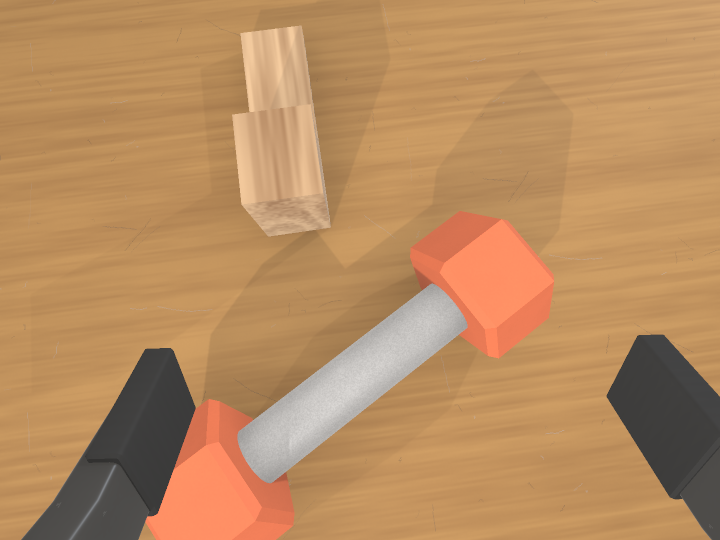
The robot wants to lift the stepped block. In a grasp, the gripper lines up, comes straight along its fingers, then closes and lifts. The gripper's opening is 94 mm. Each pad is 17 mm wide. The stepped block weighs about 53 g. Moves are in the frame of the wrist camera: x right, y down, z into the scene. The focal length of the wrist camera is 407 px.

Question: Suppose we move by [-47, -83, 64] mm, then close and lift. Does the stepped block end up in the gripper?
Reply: No.

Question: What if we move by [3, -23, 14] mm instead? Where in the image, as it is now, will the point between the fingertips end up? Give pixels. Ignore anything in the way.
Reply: [408, 265]

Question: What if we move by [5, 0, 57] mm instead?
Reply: [401, 332]
